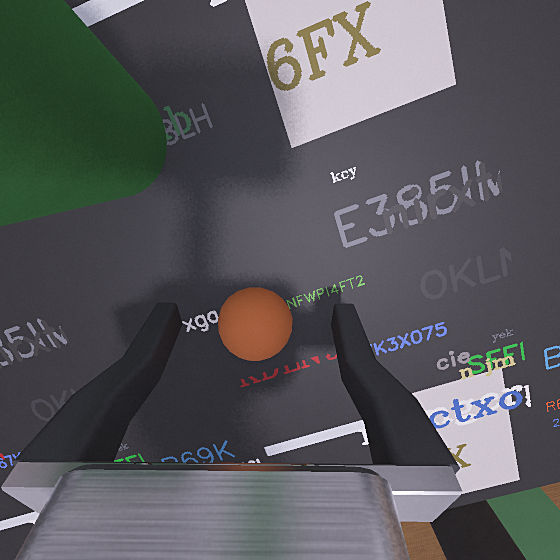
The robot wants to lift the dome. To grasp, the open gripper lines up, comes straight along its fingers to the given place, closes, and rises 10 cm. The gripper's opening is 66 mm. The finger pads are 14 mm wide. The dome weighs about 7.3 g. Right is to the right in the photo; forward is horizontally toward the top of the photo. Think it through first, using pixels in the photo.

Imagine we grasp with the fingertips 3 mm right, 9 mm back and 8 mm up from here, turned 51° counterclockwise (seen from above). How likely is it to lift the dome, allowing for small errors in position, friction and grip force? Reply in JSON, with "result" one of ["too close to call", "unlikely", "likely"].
Open fingertips: [216, 395] and [314, 283]
Their height above the table: 22 mm
Way in: clear.
Between the pads: nothing. They close 3 mm short of it.
Answer: {"result": "unlikely"}
